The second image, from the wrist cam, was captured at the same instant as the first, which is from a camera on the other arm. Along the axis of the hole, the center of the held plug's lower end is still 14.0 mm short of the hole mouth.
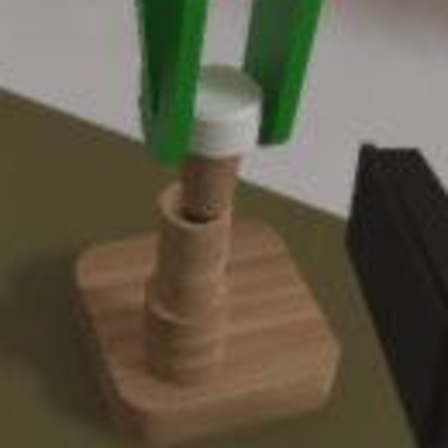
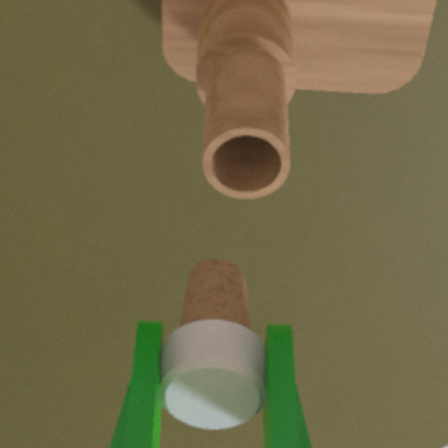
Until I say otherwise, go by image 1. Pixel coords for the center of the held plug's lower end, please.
(205, 199)
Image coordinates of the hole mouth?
(196, 204)
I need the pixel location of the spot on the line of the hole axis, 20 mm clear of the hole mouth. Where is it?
(204, 127)
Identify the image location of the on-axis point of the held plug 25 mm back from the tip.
(217, 92)
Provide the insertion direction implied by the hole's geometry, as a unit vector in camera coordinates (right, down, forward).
[-0.08, 0.75, 0.65]
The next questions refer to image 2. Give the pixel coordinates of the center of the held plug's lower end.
(216, 279)
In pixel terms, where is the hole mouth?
(246, 164)
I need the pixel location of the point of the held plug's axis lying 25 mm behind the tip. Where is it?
(212, 395)
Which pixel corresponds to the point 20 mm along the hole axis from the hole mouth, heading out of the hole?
(246, 242)
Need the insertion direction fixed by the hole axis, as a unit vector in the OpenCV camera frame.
[0.01, -0.69, 0.72]
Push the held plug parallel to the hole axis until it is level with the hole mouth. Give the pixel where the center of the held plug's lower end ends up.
(218, 225)
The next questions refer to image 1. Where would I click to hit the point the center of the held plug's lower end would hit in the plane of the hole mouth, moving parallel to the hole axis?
(200, 253)
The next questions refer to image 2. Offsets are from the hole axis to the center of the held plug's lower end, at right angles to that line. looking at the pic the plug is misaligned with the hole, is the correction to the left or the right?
to the right
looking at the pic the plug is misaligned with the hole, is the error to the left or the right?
to the left
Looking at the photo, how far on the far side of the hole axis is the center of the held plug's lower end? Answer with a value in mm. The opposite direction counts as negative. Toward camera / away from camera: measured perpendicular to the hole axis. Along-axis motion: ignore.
13
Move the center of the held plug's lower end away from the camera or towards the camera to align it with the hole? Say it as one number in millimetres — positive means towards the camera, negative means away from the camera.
13
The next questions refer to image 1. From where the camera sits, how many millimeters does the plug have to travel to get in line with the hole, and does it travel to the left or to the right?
2 mm, to the left
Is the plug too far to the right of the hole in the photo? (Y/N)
Y
